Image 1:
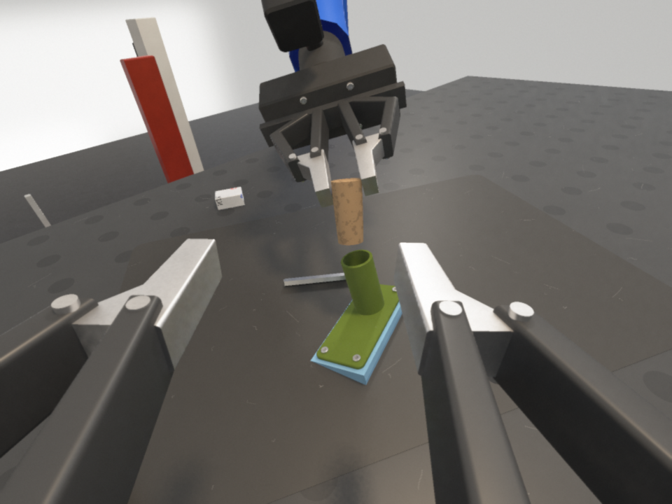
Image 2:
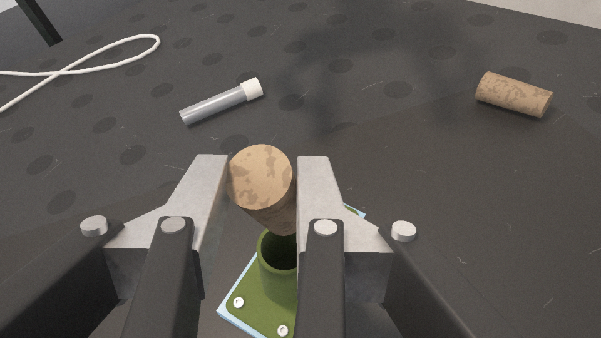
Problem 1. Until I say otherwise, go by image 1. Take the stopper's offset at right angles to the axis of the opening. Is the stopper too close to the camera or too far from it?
Too close
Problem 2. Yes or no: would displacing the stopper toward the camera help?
No
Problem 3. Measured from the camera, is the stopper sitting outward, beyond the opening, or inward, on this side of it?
Inward
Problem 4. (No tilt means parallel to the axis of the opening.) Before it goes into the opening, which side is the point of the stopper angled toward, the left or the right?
It's angled toward the left.
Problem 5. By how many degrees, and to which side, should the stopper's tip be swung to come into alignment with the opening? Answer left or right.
11.4 degrees, right
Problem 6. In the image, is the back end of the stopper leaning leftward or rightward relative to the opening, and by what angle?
Rightward, 11.4°
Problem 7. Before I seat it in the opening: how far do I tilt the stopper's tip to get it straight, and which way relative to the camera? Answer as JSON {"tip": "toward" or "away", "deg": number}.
{"tip": "away", "deg": 11.5}
